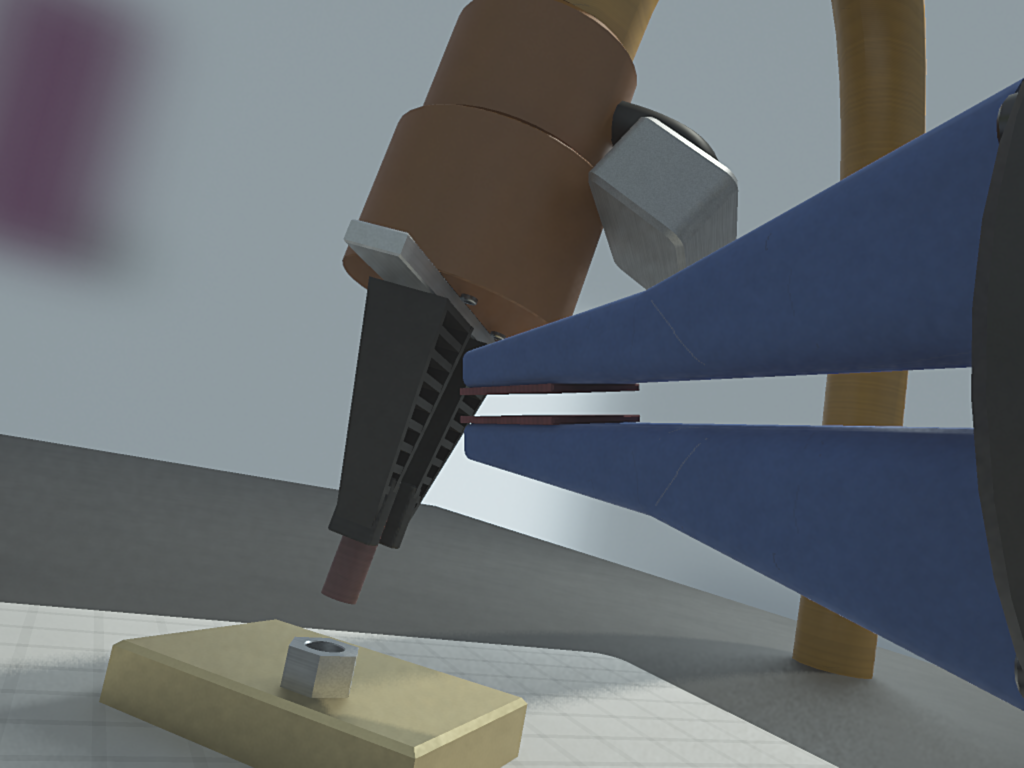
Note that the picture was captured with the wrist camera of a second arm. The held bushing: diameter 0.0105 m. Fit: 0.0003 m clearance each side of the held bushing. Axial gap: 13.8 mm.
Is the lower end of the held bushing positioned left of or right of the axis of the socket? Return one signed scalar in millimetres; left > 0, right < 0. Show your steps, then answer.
Tip at x=338, y=597, socket at x=324, y=646
Gap along the axis ≈ 13.8 mm
Pushed straight in, it lands at x=328, y=647
Its miss has a component of 3.3 px right
Scale that way ≈ 3.59 px/mm
Offset = 3.3 / 3.59 = 0.9 mm
Answer: -0.9

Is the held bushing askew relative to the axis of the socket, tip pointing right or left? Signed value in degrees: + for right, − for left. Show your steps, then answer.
Tip at x=338, y=597
10 mm back along its center line: x=351, y=563
If it were straight, that would be at x=345, y=562
The difference has a component of 5.6 px right
At about 3.54 px/mm, that's 5.6 / 3.54 = 1.6 mm
Its top leans asin(1.6 / 10) = 9° that way, so its tip points left
Answer: -9
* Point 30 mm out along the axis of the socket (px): x=347, y=540
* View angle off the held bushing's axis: 81 deg
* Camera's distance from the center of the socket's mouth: 24.3 cm
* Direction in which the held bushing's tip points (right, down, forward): [-0.34, 0.93, -0.16]
